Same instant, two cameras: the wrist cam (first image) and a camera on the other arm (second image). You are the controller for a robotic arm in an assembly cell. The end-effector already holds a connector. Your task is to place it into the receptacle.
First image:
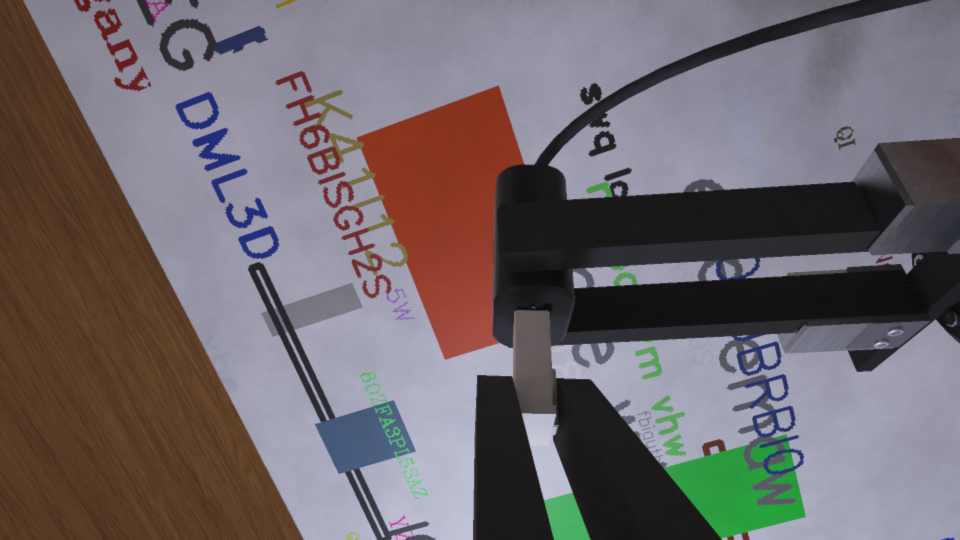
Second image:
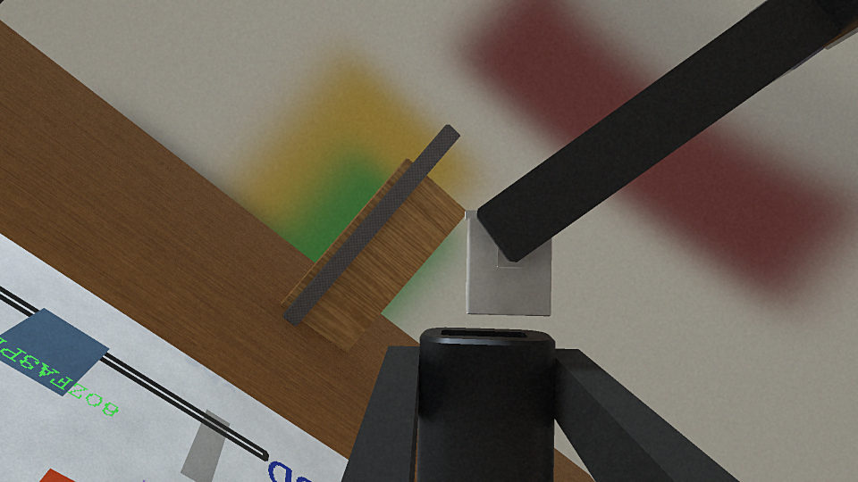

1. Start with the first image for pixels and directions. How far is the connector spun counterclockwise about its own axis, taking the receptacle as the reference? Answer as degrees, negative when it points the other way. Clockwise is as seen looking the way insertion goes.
2
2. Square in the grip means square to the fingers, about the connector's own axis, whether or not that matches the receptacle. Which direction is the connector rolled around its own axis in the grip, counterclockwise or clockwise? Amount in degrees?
counterclockwise, 3 degrees
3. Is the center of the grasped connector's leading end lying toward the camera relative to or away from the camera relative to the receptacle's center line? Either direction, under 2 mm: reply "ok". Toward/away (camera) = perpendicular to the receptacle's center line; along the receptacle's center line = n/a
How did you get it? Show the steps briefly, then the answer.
The first image: leading end at [530, 330], receptacle at [531, 323]
The second image: leading end at [507, 313], receptacle at [483, 333]
Let g be the gap along the axis, d the offset away from the first image's camera, and s the offset to the right in the first image
s ≈ -0.5 mm
In the first image it looks 1.7 mm out along the axis: 0.88 g + 0.48 d = 1.7
In the second image it looks 5.9 mm across the axis (right is positive): -0.99 d + 0.13 s = 5.9
Solving: g = 5.2 mm, d = -6.0 mm
Answer: toward
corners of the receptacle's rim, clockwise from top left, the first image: [517, 302], [553, 303], [544, 342], [512, 341]
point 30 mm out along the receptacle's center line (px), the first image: [534, 433]
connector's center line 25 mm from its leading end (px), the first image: [532, 425]
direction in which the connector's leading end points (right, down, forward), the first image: [0.03, -0.83, 0.56]
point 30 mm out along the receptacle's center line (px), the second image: [485, 216]
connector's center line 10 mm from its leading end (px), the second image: [507, 274]
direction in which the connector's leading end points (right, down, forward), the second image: [-0.02, 1.00, -0.02]
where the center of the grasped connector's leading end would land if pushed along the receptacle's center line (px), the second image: [506, 333]
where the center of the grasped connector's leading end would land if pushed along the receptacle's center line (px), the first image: [529, 312]
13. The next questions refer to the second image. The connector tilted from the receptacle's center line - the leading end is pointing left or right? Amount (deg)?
0 degrees
